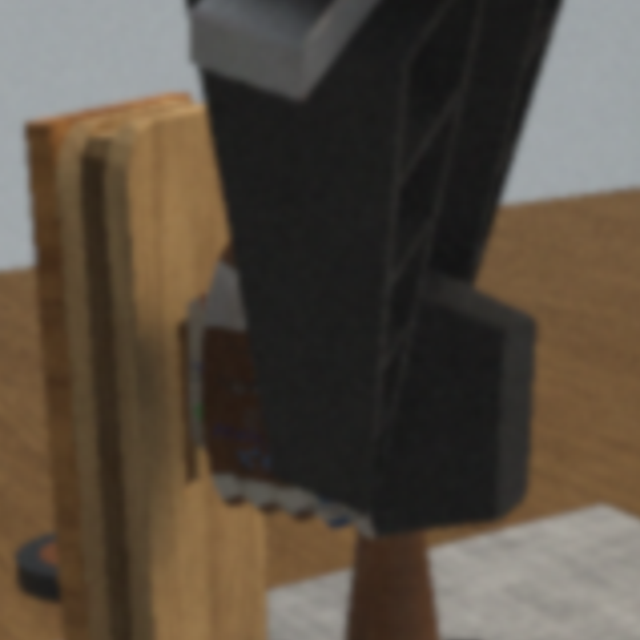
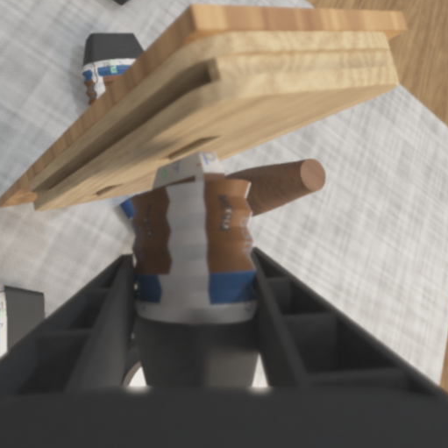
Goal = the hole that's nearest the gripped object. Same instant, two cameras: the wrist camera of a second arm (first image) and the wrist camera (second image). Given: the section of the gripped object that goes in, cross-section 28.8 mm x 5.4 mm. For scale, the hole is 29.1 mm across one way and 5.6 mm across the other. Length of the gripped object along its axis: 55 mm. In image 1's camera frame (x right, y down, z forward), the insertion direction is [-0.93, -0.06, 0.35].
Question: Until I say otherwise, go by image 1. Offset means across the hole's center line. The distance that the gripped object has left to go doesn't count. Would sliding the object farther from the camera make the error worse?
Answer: No

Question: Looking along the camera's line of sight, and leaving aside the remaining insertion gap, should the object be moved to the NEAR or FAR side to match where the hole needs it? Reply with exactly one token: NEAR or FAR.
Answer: FAR

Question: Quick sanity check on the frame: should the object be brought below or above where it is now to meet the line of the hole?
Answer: Below

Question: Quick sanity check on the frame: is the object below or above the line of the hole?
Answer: Above

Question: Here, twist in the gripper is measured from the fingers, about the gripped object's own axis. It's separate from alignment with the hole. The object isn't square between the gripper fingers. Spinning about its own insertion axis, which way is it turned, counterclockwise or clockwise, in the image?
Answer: clockwise

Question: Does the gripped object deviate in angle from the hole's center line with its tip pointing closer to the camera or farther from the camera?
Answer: Farther

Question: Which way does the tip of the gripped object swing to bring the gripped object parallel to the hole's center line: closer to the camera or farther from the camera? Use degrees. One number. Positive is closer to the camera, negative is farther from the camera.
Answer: +10
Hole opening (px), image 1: (189, 405)
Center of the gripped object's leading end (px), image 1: (196, 367)
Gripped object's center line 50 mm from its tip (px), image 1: (483, 413)
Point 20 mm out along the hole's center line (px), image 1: (301, 413)
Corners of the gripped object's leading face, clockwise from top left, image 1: (187, 302), (201, 297), (204, 429), (190, 437)
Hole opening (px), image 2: (183, 150)
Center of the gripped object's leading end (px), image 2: (184, 160)
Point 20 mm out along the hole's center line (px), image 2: (201, 223)
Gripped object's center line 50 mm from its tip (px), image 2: (193, 373)
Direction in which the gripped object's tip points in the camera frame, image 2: [-0.06, -0.98, 0.17]
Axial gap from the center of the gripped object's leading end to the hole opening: 3.8 mm
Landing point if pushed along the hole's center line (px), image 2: (180, 145)
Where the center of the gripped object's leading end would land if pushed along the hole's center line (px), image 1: (175, 366)

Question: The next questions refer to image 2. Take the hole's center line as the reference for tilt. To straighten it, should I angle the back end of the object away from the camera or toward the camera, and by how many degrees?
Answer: Away from the camera, 4 degrees

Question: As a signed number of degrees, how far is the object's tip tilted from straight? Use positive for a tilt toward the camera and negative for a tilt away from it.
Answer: -4°
